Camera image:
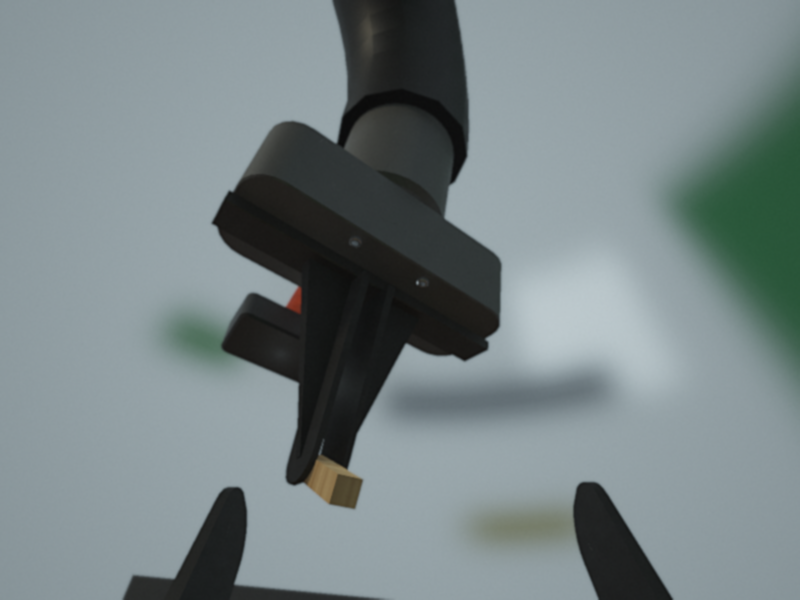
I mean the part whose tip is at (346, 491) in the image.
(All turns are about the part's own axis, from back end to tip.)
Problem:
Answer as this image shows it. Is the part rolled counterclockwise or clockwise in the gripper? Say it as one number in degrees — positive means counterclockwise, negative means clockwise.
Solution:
7
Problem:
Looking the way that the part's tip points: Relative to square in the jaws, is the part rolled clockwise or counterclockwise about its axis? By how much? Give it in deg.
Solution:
Clockwise, 7°
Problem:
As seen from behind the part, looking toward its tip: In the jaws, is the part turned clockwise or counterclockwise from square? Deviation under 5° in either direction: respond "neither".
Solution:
Clockwise
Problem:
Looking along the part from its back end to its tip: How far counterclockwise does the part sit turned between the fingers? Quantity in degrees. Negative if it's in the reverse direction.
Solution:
-7
